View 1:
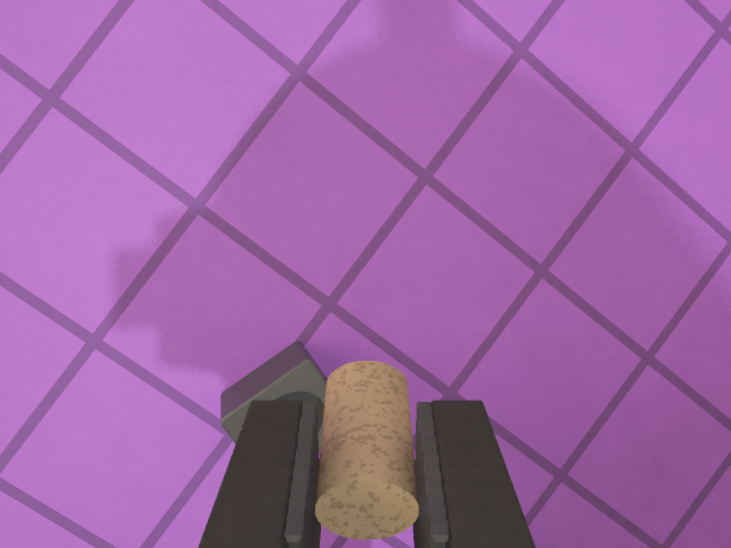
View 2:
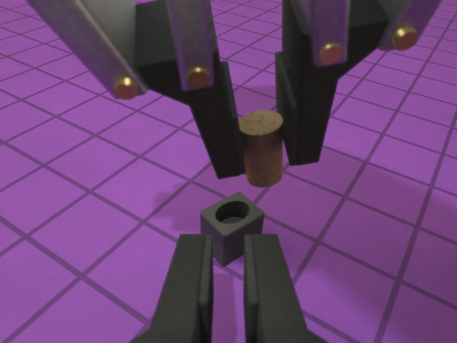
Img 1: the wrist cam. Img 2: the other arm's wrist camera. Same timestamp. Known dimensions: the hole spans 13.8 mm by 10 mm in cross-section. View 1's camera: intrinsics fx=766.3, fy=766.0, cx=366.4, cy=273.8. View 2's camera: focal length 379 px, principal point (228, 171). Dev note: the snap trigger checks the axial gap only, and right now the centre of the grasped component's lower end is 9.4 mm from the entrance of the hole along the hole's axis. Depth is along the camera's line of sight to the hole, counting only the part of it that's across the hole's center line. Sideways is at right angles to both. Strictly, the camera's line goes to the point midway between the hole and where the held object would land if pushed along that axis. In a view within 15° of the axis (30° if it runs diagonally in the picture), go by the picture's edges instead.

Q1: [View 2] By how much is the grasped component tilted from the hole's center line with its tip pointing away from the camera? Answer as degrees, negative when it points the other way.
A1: 19

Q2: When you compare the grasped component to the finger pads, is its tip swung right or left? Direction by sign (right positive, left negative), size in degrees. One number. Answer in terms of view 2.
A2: 0

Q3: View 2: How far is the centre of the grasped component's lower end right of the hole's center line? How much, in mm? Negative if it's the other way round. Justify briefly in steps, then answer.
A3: Tip at (264, 175), hole at (232, 211)
Gap along the axis ≈ 9.4 mm
Pushed straight in, it lands at (262, 194)
Its miss has a component of 27.5 px right
Scale that way ≈ 2.71 px/mm
Offset = 27.5 / 2.71 = 10.1 mm
Final answer: 10.1

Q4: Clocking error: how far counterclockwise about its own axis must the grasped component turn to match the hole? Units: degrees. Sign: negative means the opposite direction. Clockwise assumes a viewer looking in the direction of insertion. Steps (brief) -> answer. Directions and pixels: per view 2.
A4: Across its tip, its midline runs from (246, 179) to (282, 172)
Matched to the hole, that would run from (250, 186) to (277, 165)
So it's rolled about 32° clockwise
Final answer: 32

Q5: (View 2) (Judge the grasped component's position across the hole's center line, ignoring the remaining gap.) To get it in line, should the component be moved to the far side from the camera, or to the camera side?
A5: To the camera side, 10.7 mm.

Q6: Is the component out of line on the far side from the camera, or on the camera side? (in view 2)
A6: On the far side from the camera, 10.7 mm.
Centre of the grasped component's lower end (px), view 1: (366, 385)
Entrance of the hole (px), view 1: (288, 423)
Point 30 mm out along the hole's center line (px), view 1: (309, 490)
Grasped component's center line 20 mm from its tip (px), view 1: (366, 461)
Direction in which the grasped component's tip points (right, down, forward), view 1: [0.00, -0.39, 0.92]
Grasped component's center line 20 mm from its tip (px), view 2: (261, 142)
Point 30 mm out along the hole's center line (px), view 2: (237, 143)
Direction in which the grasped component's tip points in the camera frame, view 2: [0.12, 0.54, 0.83]
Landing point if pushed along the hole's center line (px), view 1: (356, 372)

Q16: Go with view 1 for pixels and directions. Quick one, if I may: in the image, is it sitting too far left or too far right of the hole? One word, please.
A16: right

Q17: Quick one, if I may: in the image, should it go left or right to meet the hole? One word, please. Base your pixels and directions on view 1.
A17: left
